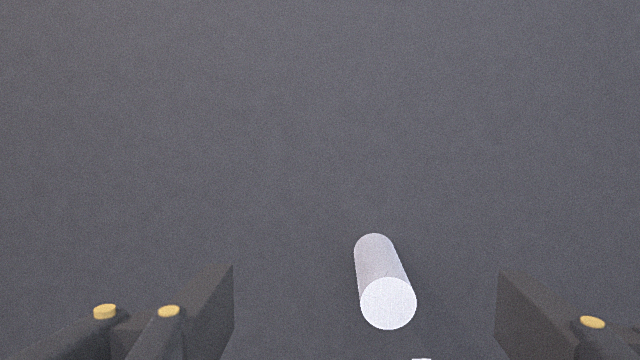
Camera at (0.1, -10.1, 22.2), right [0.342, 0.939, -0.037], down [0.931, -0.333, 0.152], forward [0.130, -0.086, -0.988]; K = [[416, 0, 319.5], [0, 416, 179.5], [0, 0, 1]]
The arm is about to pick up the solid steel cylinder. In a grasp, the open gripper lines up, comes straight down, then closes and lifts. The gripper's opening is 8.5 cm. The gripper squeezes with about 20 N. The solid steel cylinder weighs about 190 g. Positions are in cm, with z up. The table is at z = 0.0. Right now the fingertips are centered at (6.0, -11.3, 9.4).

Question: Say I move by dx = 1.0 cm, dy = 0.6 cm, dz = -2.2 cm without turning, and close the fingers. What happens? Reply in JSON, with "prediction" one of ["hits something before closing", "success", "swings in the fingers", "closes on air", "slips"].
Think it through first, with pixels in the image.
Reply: Open fingertips: (271, 291) and (496, 297)
Their height above the table: 7.2 cm
Way in: clear.
Between the pads: nothing. They close 0.9 cm short of it.
Answer: {"prediction": "closes on air"}
